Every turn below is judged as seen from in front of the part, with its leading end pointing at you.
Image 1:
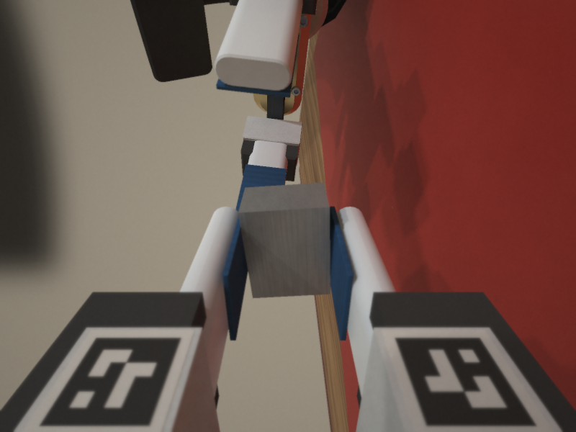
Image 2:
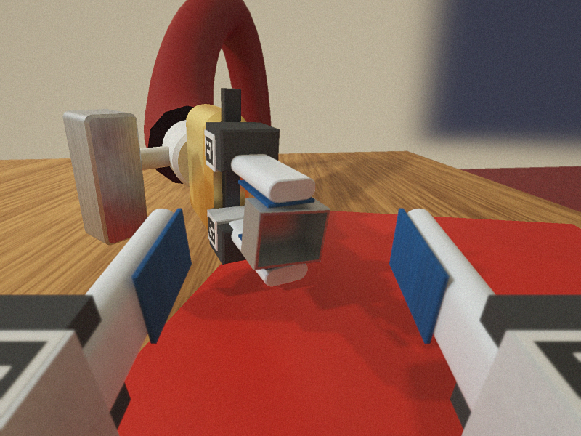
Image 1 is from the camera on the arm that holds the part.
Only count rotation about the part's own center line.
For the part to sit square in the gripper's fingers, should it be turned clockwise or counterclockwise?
counterclockwise
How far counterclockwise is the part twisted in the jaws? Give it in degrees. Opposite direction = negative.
-4
